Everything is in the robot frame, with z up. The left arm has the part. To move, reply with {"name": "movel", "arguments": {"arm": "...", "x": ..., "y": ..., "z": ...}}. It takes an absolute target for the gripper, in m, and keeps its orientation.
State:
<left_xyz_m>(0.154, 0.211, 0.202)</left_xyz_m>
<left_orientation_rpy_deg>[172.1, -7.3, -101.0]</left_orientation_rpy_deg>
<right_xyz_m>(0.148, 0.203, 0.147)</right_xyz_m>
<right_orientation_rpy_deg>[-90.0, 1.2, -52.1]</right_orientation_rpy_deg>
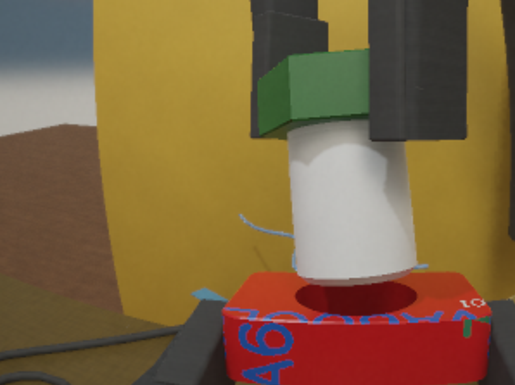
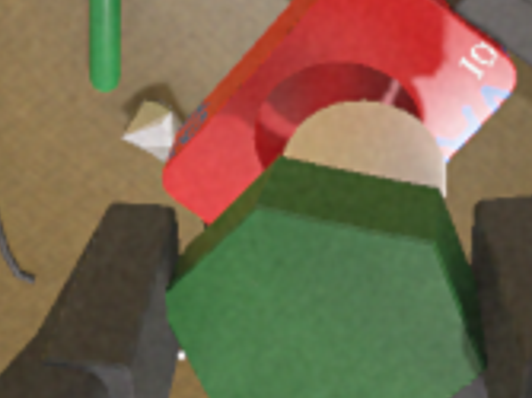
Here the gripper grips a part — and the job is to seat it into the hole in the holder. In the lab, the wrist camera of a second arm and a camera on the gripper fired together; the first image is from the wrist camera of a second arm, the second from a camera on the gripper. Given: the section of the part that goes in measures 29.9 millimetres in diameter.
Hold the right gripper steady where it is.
{"name": "movel", "arguments": {"arm": "right", "x": 0.148, "y": 0.203, "z": 0.147}}

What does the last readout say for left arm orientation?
[172.1, -7.3, -101.0]
